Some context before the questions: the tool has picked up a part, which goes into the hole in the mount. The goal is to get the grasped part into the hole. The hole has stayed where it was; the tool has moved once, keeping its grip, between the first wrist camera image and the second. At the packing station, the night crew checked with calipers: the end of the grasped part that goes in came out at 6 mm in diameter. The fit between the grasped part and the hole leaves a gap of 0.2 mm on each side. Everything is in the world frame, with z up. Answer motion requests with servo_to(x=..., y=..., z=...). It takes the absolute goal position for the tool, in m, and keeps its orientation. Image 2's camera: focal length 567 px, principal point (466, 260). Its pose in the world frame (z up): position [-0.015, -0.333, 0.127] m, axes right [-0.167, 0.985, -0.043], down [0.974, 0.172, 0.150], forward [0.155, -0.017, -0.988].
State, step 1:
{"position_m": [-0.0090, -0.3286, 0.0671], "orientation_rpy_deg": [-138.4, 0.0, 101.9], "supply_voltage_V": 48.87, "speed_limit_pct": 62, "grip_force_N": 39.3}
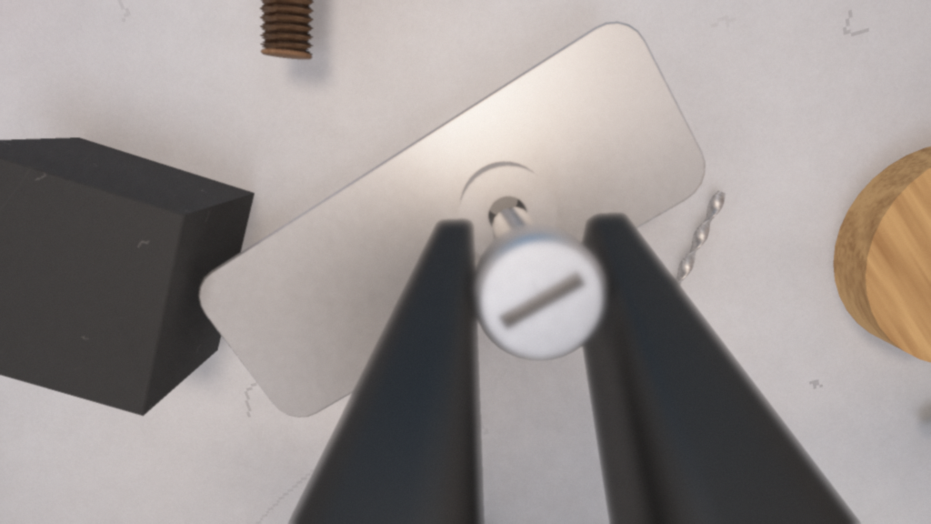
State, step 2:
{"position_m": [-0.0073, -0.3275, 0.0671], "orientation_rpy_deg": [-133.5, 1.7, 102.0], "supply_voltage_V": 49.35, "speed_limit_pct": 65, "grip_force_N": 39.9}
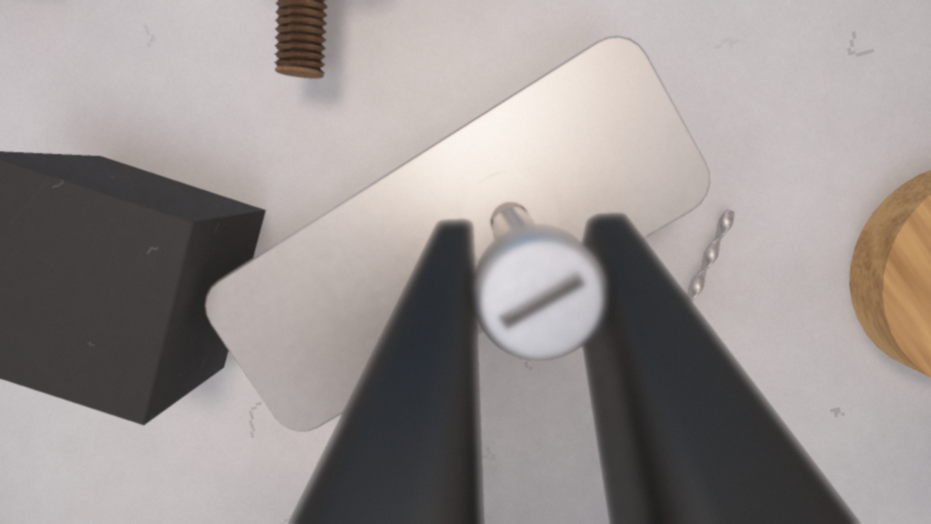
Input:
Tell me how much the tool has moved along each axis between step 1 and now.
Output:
[0.0017, 0.0011, 0.0000]
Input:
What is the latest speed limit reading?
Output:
65%
